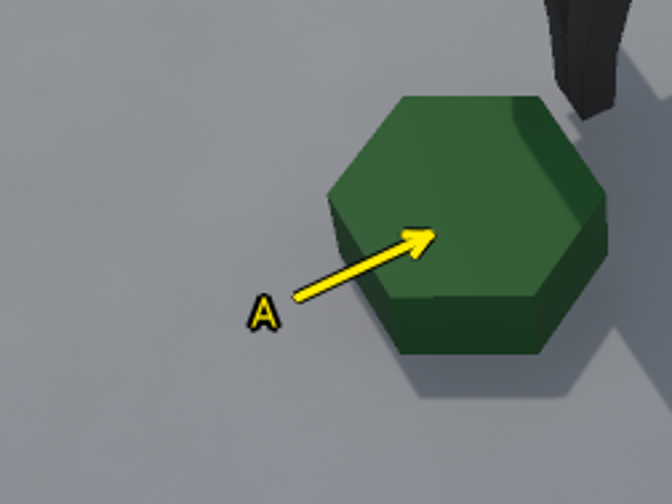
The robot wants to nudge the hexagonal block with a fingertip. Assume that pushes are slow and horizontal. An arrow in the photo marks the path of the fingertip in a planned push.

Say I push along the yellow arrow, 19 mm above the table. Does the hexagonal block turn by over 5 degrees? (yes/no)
no
